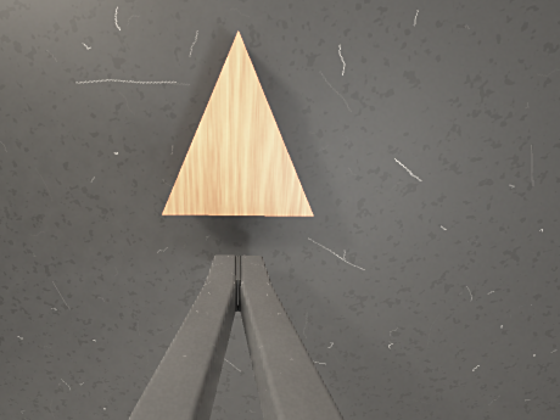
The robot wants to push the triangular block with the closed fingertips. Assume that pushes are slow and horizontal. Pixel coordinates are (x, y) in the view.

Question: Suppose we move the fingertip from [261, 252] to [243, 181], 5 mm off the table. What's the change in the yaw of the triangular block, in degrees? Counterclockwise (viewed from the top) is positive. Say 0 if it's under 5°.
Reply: 0
